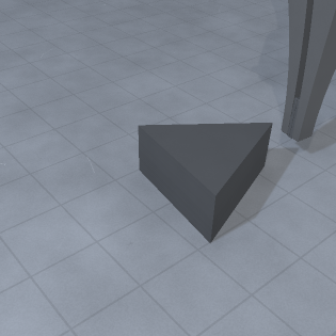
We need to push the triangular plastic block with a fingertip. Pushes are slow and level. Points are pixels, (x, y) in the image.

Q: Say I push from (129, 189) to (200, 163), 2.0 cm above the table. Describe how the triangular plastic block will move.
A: It slides along with almost no turn.
